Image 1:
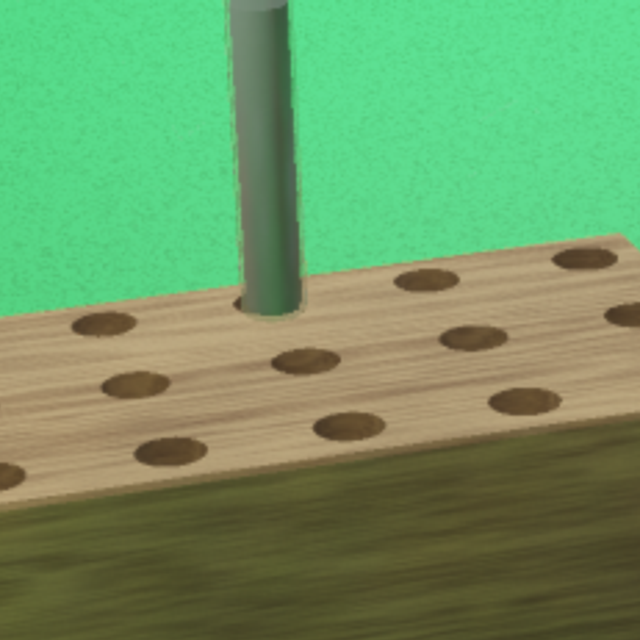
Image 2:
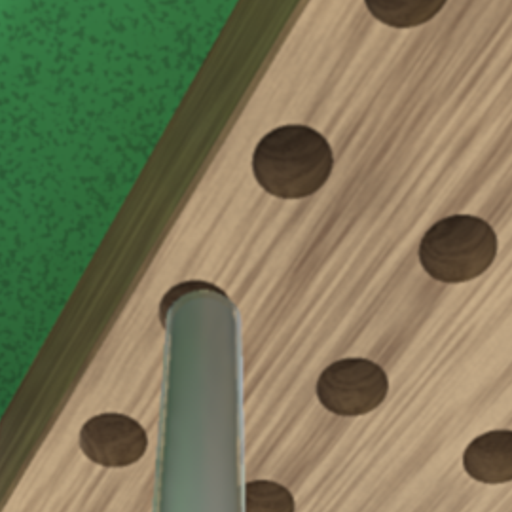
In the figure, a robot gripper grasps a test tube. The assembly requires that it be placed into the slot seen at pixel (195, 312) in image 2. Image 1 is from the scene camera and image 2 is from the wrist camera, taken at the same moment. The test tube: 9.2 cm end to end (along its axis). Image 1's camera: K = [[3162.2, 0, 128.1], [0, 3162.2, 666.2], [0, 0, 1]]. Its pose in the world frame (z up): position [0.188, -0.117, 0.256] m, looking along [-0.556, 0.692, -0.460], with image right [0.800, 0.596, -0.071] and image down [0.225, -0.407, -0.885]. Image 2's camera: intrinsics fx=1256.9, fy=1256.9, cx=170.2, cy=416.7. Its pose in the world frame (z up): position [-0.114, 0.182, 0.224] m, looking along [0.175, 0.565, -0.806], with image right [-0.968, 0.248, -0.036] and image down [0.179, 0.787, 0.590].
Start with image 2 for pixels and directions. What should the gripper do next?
Move the test tube 1.3 mm left and 13.7 mm away from the camera. Then guide it straight in.
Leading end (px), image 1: (274, 311)
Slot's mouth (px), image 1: (349, 426)
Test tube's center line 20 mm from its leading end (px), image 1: (268, 192)
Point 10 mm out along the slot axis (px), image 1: (346, 370)
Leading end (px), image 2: (203, 319)
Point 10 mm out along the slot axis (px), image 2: (194, 345)
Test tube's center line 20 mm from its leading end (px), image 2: (201, 401)
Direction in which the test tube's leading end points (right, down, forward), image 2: [0.04, -0.59, 0.81]
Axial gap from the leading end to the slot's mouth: 24.2 mm
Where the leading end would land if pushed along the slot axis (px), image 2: (206, 238)
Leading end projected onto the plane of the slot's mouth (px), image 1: (281, 448)
